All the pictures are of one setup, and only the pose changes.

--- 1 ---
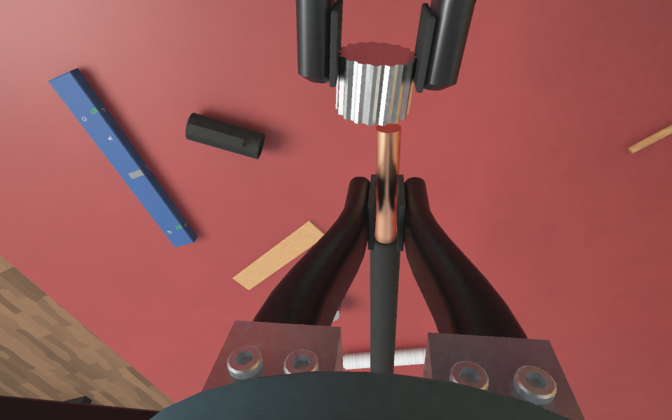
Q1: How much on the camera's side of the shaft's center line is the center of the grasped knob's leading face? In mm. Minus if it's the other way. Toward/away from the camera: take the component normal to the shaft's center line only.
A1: 5.3
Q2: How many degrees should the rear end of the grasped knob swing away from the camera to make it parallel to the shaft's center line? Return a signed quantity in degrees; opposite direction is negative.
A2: 3
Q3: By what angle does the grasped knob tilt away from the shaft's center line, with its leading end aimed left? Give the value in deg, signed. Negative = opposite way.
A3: 5
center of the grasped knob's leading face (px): [372, 109]

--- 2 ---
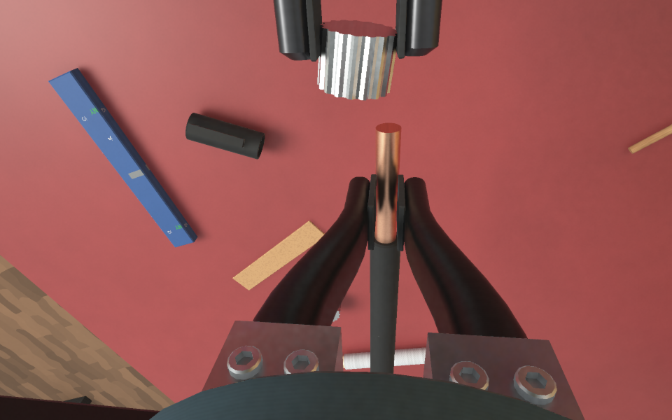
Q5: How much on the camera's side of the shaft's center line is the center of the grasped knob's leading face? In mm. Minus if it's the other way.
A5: 2.2
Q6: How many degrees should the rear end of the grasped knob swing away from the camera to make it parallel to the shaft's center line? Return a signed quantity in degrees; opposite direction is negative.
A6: 1
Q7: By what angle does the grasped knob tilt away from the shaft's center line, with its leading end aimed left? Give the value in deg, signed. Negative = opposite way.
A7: 8
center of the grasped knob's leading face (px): [353, 87]

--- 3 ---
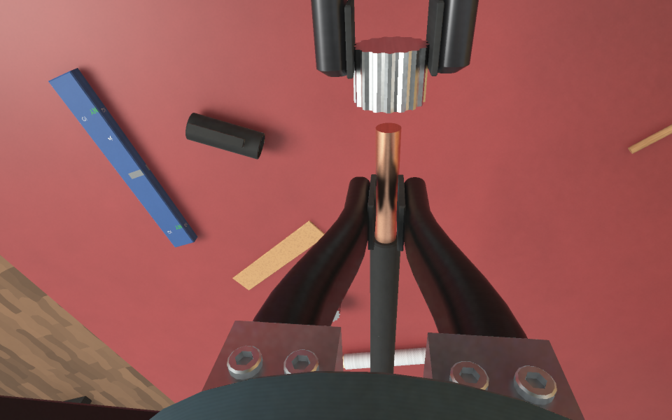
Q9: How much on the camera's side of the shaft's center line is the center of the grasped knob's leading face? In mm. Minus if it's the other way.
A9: 0.0
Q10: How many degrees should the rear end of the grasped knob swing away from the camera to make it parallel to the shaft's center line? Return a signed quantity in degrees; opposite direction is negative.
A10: 0
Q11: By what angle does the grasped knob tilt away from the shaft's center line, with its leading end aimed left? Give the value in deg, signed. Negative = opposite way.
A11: 0
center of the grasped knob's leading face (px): [389, 100]

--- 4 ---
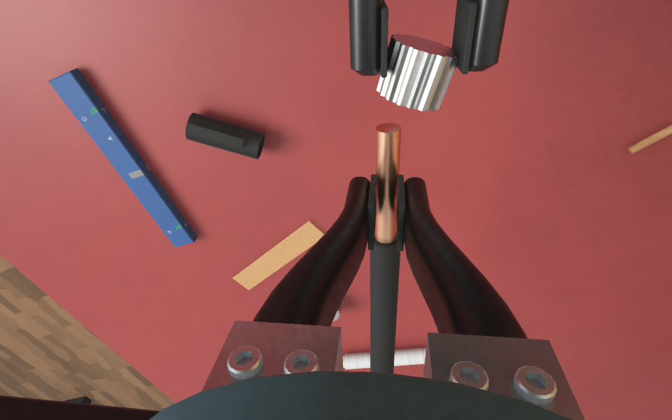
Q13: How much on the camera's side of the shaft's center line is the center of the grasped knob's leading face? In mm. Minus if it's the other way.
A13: -6.3
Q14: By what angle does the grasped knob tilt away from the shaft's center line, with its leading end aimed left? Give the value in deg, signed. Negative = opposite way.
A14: 15
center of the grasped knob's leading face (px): [408, 97]
